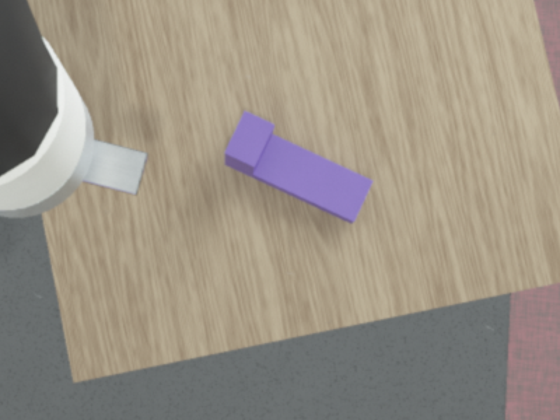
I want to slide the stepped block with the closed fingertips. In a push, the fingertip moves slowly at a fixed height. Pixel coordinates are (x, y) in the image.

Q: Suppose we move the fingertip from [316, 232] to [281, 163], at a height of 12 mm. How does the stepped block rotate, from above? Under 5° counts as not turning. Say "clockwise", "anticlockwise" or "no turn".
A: anticlockwise
